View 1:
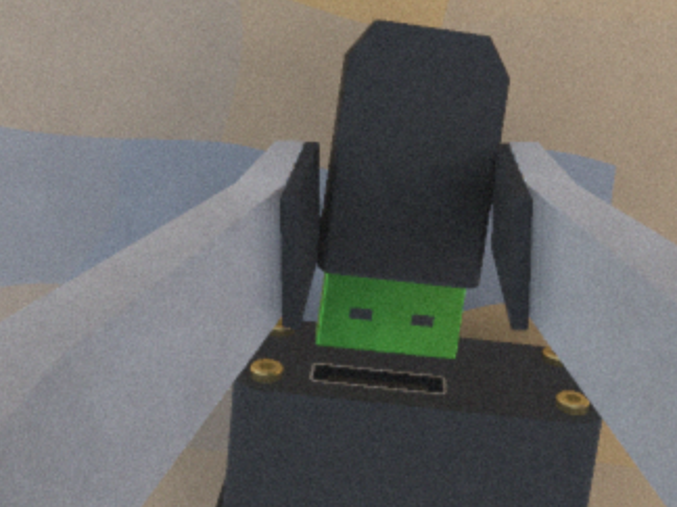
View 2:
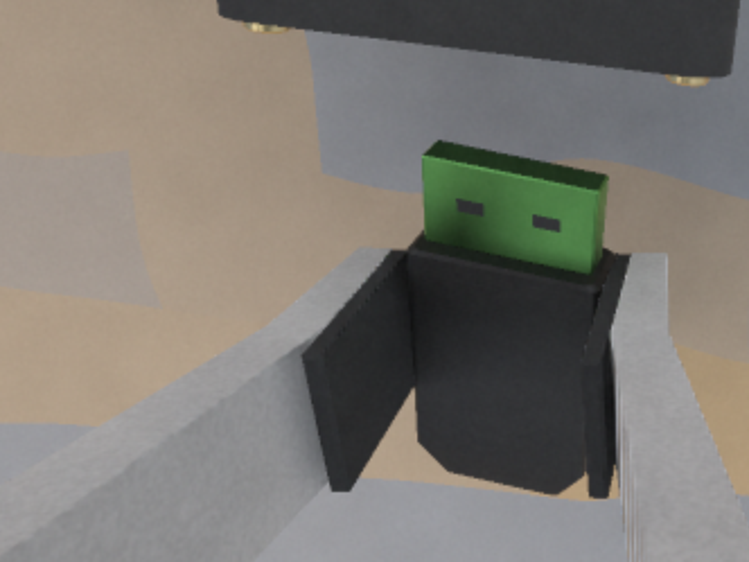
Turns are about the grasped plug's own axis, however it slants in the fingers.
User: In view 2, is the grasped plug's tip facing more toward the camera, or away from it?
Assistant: toward
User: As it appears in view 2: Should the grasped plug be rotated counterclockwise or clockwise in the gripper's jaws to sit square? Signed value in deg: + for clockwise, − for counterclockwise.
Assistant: -8
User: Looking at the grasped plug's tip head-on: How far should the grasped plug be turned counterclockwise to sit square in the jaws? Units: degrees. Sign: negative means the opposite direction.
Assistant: 8
